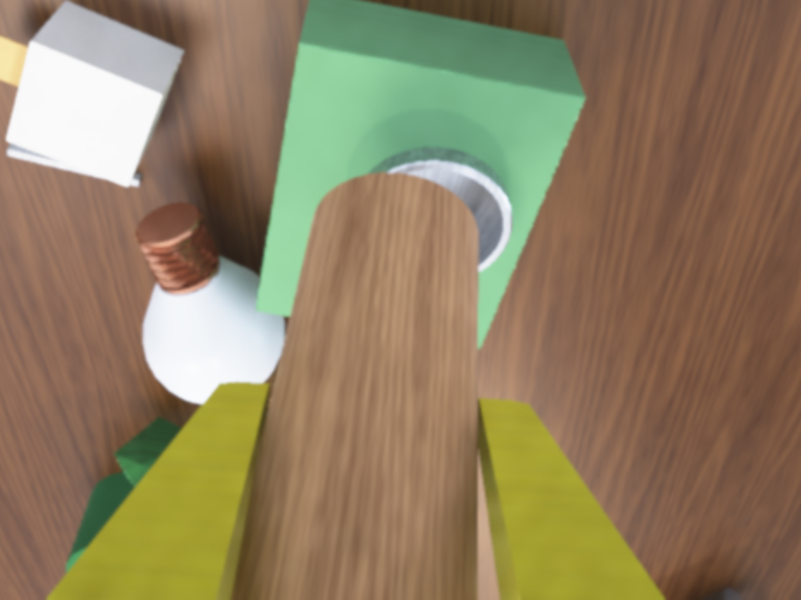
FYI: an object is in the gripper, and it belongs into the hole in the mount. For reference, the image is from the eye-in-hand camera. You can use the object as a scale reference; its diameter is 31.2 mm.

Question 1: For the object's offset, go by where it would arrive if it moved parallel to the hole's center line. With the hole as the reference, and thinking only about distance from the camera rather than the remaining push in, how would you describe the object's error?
Closer to the camera than the target

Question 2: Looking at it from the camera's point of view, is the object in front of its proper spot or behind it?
front

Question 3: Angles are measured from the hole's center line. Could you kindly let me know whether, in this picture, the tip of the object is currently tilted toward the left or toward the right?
The tip is tilted toward the right.

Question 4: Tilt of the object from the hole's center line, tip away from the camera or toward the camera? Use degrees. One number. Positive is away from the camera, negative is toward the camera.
-5

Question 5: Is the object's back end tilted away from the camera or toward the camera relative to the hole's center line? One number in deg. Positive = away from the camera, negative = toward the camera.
+5

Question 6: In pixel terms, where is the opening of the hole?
[431, 227]

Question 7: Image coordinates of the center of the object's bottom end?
[394, 235]

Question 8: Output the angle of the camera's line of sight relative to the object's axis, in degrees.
46

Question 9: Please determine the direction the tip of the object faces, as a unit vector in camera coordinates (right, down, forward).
[0.13, -0.64, 0.75]

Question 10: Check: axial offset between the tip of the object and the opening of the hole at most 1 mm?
no

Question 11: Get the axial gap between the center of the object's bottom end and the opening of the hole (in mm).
20

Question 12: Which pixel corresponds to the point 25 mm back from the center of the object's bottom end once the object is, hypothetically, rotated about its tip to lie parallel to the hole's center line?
[393, 335]
